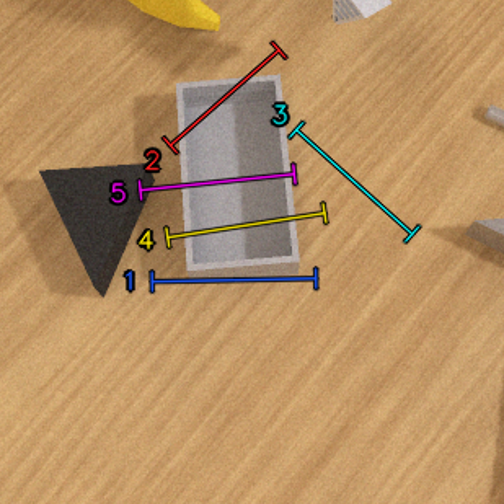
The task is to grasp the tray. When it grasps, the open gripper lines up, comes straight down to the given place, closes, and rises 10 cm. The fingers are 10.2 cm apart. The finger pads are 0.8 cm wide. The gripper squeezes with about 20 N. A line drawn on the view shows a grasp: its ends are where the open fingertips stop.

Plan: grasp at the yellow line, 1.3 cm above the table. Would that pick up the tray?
Yes.
